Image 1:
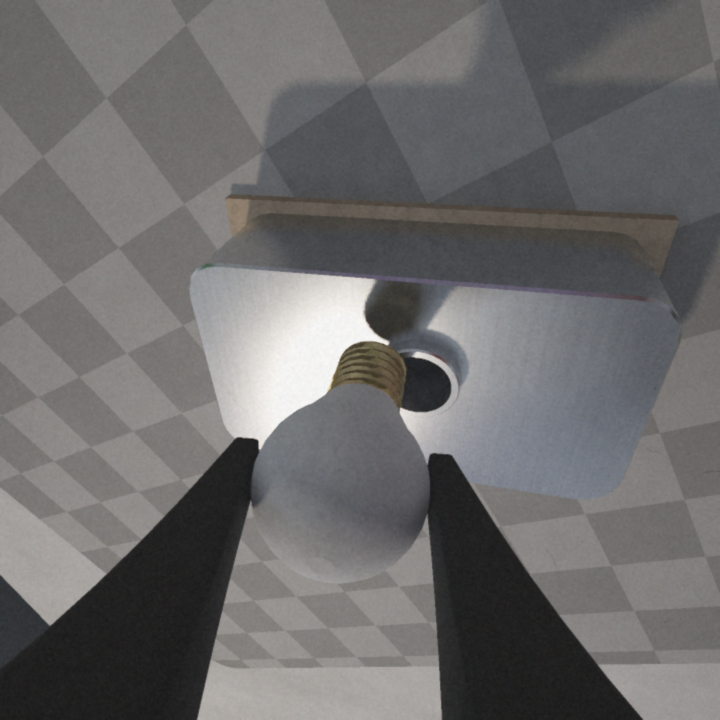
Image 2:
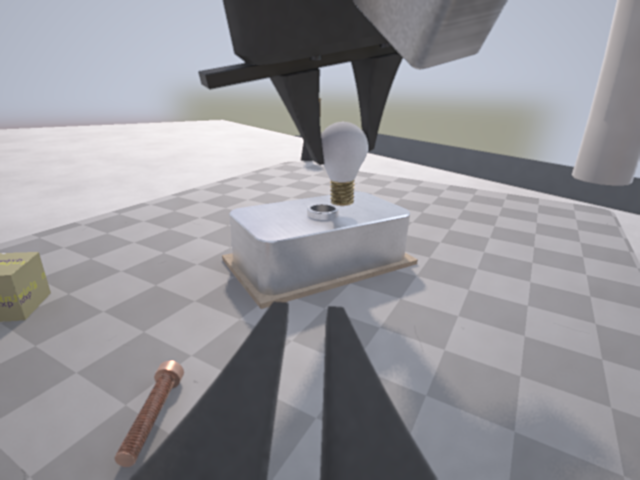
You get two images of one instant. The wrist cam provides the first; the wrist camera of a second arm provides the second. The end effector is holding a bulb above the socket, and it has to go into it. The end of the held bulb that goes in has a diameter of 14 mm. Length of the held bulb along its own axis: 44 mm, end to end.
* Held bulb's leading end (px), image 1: (372, 367)
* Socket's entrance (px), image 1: (416, 385)
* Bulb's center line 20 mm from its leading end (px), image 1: (353, 438)
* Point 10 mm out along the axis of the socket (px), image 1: (408, 417)
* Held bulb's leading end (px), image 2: (342, 202)
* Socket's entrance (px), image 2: (323, 208)
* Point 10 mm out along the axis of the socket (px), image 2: (323, 191)
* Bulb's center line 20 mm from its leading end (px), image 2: (342, 167)
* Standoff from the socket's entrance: 4.3 mm
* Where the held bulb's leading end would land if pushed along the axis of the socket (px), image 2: (341, 209)
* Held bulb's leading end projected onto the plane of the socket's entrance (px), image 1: (376, 355)
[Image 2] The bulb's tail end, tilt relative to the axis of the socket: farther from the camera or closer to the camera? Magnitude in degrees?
2 deg closer
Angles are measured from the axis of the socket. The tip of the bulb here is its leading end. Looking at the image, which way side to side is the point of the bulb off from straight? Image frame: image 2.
Right
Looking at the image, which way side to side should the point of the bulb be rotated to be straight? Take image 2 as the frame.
Left
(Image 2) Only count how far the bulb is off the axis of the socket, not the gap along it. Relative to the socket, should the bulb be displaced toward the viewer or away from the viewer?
Away from the viewer
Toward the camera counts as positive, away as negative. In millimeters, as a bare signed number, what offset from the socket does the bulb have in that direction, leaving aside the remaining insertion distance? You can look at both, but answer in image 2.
1.1
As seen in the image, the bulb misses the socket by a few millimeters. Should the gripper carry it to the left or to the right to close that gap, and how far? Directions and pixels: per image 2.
To the left, 10.7 mm
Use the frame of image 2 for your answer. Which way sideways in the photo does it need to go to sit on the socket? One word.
left
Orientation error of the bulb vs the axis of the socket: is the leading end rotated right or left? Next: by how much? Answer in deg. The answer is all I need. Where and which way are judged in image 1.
3 deg left
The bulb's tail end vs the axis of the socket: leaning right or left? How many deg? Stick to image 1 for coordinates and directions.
3 deg right
